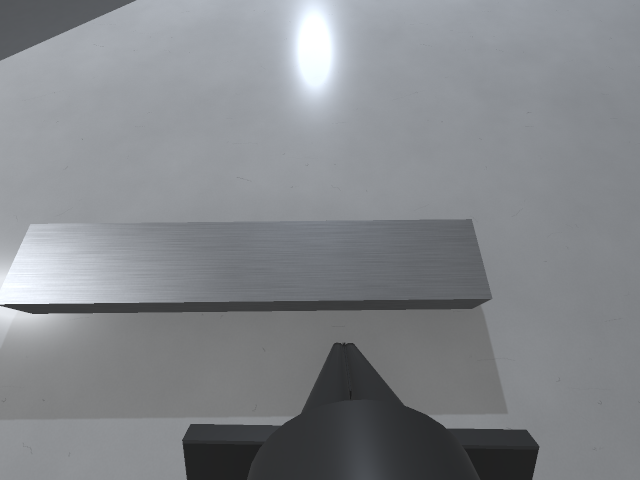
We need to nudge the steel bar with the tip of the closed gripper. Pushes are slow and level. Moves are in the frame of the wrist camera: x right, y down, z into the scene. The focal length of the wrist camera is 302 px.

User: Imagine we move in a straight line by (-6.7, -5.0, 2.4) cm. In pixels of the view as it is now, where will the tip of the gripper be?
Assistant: (214, 238)

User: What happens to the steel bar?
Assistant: It slides along with almost no turn.

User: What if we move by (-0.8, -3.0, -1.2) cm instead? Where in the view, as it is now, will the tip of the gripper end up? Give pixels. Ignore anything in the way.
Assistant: (326, 286)

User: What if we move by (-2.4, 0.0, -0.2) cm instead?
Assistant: (291, 349)
